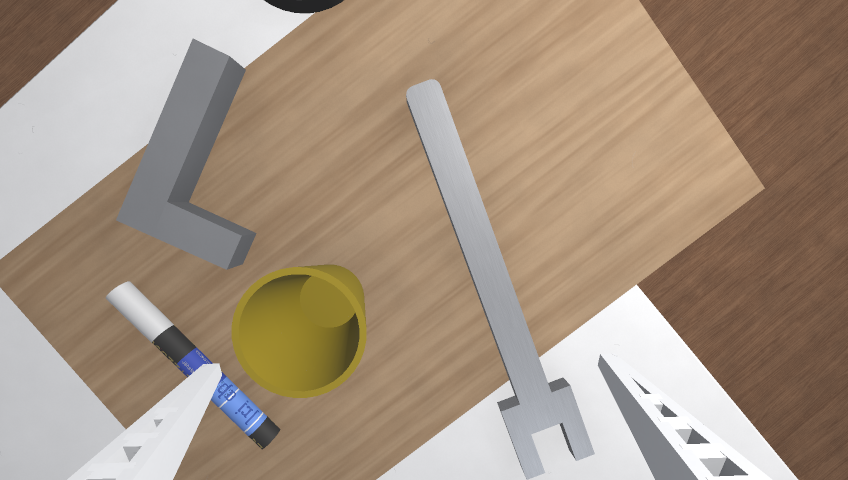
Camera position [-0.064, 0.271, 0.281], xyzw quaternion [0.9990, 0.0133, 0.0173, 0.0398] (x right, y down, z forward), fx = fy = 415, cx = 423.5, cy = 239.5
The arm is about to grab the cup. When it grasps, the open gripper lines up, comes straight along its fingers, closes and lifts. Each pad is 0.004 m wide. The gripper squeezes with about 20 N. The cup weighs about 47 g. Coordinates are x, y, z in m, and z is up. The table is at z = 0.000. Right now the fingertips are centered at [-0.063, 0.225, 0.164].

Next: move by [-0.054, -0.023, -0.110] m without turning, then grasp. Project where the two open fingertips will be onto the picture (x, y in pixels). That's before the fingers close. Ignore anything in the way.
[211, 330] and [410, 326]

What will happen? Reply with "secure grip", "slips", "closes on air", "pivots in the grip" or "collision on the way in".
secure grip

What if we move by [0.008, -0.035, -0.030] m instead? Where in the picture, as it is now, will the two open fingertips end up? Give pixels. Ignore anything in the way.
[280, 430] and [576, 421]

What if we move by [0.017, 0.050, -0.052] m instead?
[322, 199] and [591, 195]

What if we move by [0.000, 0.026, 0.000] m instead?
[219, 277] and [604, 270]

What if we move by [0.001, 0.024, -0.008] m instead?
[236, 281] and [594, 274]

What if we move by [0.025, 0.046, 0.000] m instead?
[309, 208] and [693, 202]

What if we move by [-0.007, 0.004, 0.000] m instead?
[196, 355] and [577, 345]

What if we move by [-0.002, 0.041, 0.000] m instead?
[210, 224] and [599, 218]

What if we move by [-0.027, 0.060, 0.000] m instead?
[116, 150] and [516, 147]
